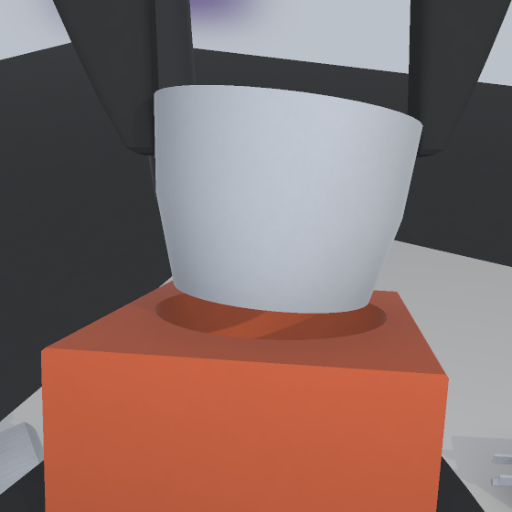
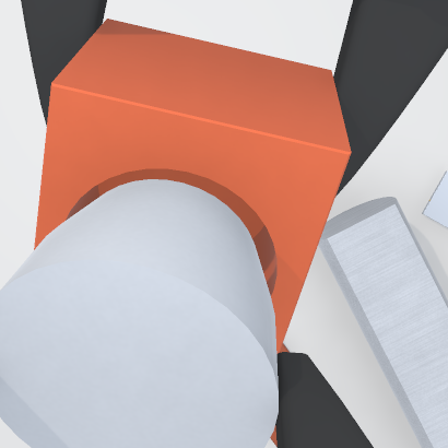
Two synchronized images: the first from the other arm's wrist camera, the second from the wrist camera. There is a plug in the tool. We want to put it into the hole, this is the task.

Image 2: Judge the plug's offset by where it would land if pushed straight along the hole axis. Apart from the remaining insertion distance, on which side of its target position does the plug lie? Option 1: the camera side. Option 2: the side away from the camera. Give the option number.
1
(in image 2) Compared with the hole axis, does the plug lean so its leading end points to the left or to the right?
right
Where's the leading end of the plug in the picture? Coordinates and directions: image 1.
(272, 289)
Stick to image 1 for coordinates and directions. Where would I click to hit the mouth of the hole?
(272, 308)
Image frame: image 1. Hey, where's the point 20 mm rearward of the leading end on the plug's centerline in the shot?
(286, 148)
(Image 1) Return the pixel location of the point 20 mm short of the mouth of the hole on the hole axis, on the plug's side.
(278, 174)
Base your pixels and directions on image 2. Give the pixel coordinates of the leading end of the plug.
(165, 260)
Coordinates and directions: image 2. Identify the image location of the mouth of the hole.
(166, 265)
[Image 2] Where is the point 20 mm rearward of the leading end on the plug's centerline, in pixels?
(131, 359)
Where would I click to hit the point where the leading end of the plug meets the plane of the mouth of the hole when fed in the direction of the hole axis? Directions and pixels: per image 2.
(169, 246)
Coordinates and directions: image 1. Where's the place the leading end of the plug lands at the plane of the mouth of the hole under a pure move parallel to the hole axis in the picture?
(271, 313)
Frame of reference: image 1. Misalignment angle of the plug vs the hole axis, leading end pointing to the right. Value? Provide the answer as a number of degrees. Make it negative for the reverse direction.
-3
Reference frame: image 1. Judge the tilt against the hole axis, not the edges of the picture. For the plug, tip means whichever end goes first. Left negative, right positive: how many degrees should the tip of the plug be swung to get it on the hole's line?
3°
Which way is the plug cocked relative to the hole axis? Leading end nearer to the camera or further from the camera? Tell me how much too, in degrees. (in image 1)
0 degrees
